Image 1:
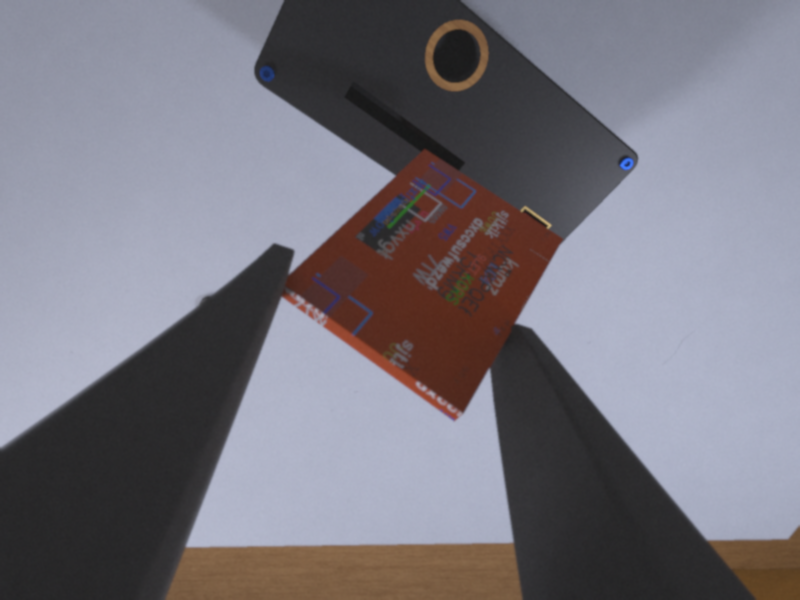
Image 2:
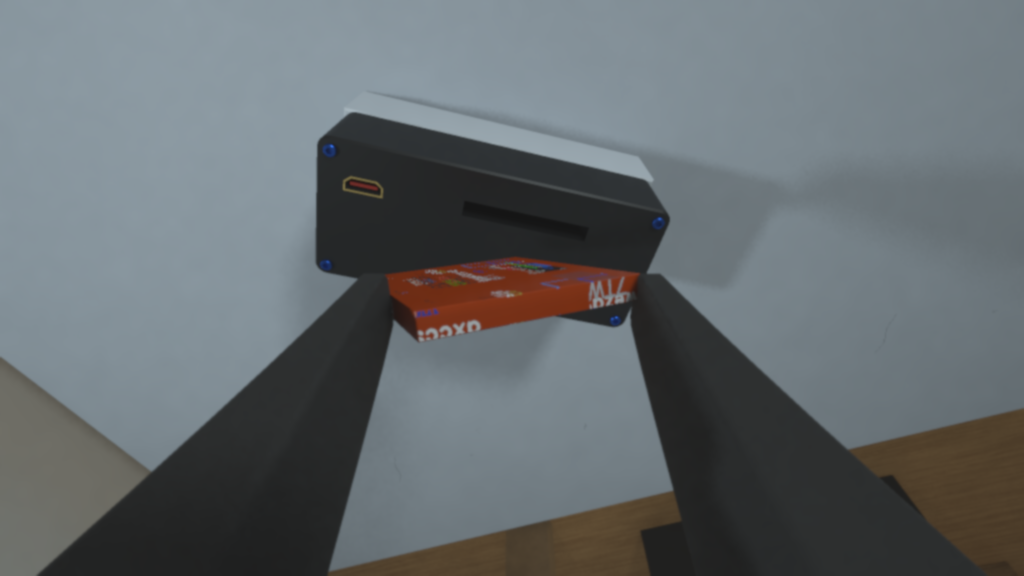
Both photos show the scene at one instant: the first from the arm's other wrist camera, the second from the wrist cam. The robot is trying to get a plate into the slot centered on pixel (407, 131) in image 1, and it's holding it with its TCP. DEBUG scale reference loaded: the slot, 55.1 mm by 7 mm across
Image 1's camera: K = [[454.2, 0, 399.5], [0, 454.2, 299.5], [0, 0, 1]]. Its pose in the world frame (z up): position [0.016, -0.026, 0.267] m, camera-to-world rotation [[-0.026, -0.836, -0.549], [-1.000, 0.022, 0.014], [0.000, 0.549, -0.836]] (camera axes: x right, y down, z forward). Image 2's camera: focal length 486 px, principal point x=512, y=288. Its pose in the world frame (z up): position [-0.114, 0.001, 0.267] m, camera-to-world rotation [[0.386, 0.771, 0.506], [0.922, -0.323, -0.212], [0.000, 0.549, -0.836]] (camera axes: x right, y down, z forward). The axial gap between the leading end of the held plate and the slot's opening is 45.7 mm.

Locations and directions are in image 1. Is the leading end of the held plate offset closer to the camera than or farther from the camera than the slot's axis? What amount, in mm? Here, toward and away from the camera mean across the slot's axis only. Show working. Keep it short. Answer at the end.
Image 1: leading end at x=489, y=199, slot at x=407, y=131
Image 2: leading end at x=445, y=275, slot at x=525, y=221
Let g be the gap along the axis, d the offset away from image 1's camera, and s the offset to the right in image 1
s ≈ 21.9 mm
In image 1 it looks 23.1 mm out along the axis: 0.22 g + 0.94 d - 0.24 s = 23.1
In image 2 it looks 17.1 mm out along the axis: 0.43 g - 0.73 d + 0.53 s = 17.1
Solving: g = 45.8 mm, d = 19.4 mm
Answer: Farther, 19.4 mm
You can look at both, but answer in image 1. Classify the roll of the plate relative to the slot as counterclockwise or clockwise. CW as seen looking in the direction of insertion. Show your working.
Across its leading end, its midline runs from x=422, y=156 to x=558, y=244
Matched to the slot, that would run from x=429, y=142 to x=547, y=254
So it's rolled about 13° counterclockwise
Answer: Counterclockwise
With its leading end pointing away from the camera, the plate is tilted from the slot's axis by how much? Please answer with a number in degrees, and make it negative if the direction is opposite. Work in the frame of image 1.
-4
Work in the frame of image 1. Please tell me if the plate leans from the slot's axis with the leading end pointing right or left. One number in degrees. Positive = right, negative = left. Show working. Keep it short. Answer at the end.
Leading end at x=489, y=199
50 mm back along its center line: x=412, y=294
If it were straight, that would be at x=522, y=274
The difference has a component of 111.9 px left
At about 3.92 px/mm, that's 111.9 / 3.92 = 28.5 mm
Its rear end leans asin(28.5 / 50) = 35° that way, so its leading end points right
Answer: 35
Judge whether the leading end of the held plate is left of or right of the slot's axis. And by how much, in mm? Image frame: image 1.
Right, 21.9 mm
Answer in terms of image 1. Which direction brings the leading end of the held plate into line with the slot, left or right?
Left
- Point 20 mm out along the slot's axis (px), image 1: x=407, y=144
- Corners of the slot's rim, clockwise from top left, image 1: x=353, y=80, x=465, y=162, x=455, y=176, x=343, y=97
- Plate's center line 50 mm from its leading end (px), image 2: x=500, y=292
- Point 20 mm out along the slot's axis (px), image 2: x=527, y=243
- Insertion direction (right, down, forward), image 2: [0.00, -0.55, 0.84]
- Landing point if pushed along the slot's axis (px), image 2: x=458, y=219
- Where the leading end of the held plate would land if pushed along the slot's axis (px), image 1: x=471, y=159
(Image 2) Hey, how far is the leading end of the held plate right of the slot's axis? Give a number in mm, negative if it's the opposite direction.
-29.2
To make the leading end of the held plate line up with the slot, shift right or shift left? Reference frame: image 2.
Right
